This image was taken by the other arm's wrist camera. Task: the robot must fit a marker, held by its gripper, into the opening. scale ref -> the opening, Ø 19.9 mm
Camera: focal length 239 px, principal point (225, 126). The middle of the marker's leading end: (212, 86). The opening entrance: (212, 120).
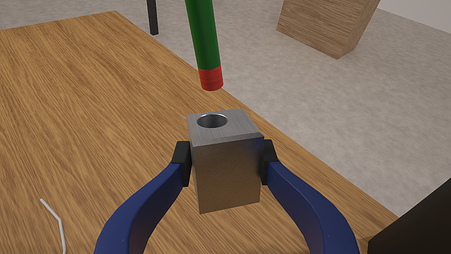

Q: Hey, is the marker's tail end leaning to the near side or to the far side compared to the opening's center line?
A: Near side
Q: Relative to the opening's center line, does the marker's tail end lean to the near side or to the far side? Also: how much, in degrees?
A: Near side, 6°
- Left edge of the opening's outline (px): (197, 121)
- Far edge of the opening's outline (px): (212, 113)
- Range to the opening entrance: 15.6 cm
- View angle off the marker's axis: 65°
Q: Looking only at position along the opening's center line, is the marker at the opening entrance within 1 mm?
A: No
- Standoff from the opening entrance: 0.023 m
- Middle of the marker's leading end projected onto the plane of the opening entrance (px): (214, 120)
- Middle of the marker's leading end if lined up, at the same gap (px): (210, 87)
